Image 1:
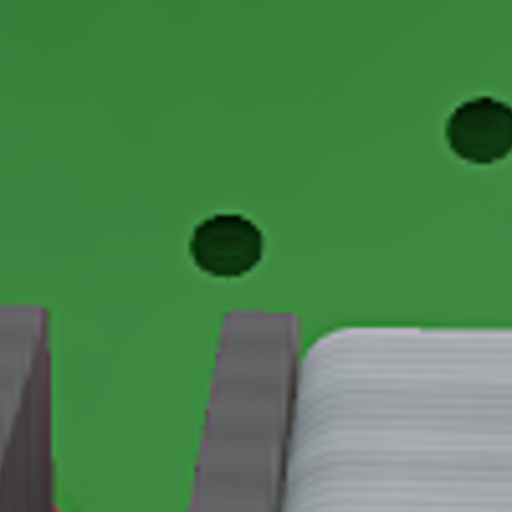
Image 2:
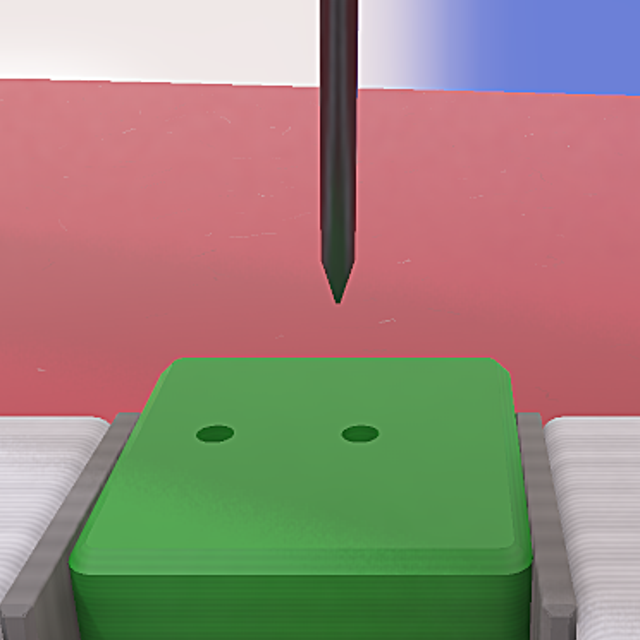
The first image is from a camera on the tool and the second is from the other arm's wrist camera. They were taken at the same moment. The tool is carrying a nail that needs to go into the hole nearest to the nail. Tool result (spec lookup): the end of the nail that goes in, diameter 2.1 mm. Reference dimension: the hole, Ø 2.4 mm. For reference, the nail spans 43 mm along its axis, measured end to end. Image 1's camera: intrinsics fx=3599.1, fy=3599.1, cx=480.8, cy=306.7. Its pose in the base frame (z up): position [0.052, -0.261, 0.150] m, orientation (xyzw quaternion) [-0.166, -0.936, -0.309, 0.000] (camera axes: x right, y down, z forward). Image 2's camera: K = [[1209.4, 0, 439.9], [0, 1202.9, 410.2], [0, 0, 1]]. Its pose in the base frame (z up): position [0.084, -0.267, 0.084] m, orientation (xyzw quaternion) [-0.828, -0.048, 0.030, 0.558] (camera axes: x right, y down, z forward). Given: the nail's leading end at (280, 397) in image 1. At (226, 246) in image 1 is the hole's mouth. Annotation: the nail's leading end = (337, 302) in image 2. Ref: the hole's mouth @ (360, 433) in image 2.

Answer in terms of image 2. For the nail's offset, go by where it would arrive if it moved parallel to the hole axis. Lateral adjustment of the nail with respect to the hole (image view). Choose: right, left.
Right
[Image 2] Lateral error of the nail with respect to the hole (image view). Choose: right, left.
Left
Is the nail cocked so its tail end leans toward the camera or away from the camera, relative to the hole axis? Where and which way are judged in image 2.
Toward
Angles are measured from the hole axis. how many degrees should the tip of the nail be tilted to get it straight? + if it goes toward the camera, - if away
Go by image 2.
+11.1°
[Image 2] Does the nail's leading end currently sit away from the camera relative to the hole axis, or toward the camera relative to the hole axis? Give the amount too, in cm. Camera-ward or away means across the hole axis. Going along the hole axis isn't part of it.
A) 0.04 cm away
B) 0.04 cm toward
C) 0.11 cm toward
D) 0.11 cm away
D
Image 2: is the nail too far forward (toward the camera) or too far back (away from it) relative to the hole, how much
too far back, 1.1 mm
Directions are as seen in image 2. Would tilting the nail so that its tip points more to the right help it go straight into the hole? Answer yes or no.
yes
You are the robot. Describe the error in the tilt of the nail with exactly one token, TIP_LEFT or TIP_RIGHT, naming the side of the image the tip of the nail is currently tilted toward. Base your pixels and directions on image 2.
TIP_LEFT
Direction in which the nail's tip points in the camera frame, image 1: [0.05, -0.39, 0.92]
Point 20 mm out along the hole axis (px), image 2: (350, 119)
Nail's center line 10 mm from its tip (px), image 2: (338, 152)
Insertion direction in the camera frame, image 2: [0.00, 0.90, 0.44]
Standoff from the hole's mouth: 0.86 cm
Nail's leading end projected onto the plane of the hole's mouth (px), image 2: (342, 426)
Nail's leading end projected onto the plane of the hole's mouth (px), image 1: (273, 254)
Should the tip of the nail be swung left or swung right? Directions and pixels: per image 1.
It should be swung left.
